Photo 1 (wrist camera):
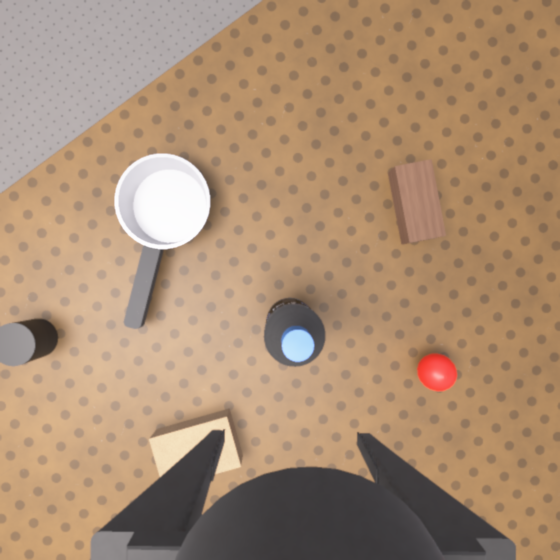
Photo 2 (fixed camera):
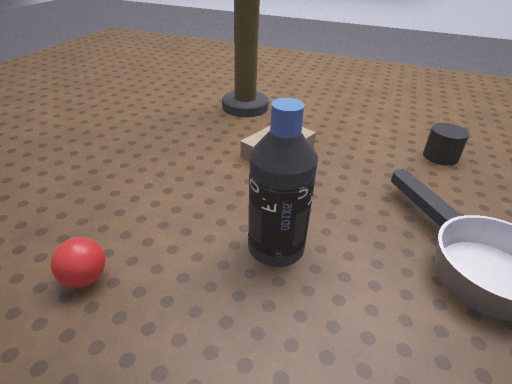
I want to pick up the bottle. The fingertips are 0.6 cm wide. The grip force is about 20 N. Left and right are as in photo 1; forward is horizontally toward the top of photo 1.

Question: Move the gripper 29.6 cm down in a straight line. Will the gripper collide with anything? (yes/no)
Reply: yes
